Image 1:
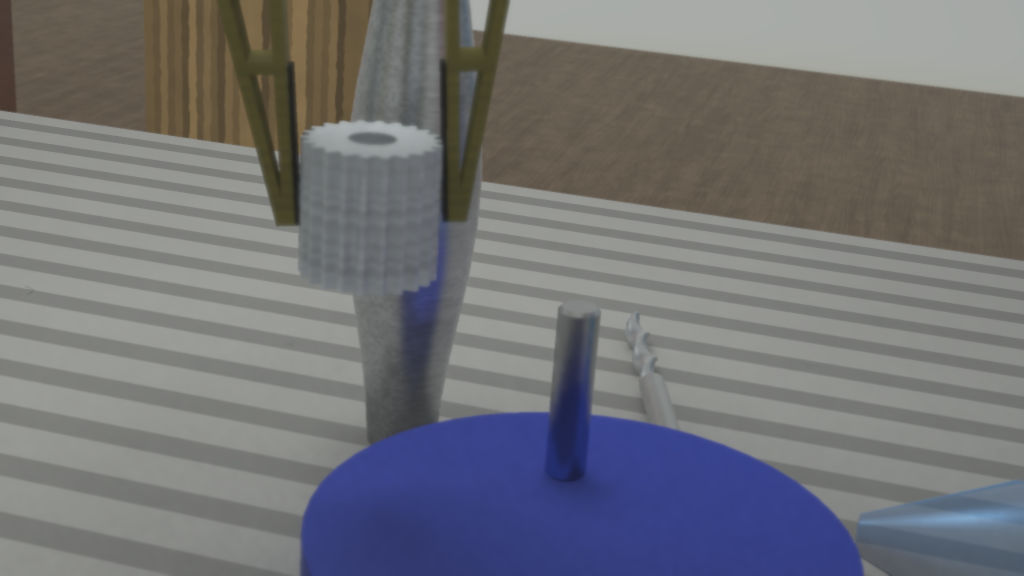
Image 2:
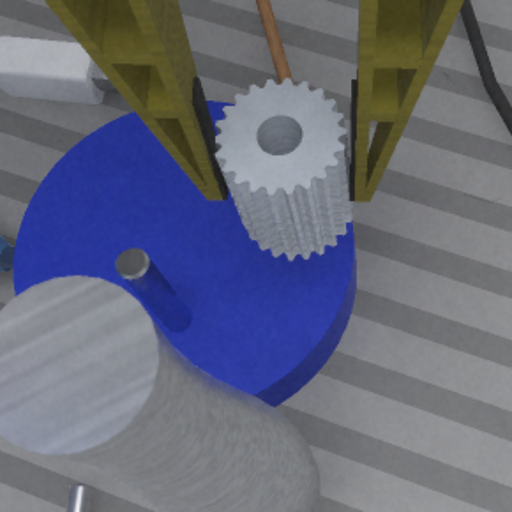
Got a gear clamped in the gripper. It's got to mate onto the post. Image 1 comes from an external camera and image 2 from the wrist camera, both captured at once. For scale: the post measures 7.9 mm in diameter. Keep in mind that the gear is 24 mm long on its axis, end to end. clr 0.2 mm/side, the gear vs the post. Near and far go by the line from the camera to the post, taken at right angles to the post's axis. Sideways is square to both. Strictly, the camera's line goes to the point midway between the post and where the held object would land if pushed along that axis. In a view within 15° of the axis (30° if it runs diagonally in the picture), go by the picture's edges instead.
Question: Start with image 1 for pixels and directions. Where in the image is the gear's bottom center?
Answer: (367, 271)

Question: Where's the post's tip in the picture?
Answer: (579, 306)

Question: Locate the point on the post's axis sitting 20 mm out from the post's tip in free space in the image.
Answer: (589, 202)

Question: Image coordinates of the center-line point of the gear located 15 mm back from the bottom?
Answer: (370, 188)

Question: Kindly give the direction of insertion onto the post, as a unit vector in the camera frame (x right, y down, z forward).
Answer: [-0.07, 0.93, 0.35]

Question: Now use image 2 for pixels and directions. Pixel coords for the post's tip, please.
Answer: (131, 262)

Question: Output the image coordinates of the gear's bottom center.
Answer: (297, 209)

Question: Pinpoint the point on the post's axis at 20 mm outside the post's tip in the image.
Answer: (91, 213)

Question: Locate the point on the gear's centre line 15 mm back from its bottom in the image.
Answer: (287, 165)

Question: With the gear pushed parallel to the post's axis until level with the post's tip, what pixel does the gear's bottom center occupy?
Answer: (302, 228)

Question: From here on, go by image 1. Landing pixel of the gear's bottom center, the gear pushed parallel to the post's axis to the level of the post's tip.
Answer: (366, 315)

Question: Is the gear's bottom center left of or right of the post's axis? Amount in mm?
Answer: 38 mm left

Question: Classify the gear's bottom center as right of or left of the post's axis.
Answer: left

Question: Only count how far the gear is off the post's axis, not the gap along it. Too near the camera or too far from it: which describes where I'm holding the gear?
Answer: Too near the camera.
